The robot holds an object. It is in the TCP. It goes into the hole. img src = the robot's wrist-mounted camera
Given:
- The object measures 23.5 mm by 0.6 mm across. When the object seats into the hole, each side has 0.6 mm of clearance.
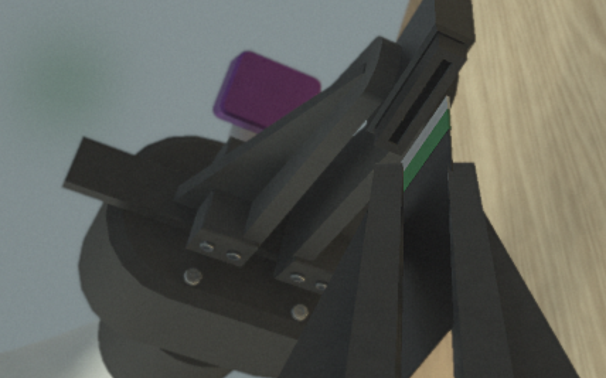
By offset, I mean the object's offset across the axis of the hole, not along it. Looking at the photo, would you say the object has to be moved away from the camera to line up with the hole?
Yes
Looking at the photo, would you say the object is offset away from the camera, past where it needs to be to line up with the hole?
No
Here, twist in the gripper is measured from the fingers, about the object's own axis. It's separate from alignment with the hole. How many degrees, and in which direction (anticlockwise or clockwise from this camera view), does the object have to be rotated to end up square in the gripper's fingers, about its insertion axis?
28.5°, anticlockwise
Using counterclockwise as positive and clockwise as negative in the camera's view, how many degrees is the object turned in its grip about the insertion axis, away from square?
-28.5°
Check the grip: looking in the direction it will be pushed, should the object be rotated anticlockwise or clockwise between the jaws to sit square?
It should be rotated anticlockwise between the jaws.
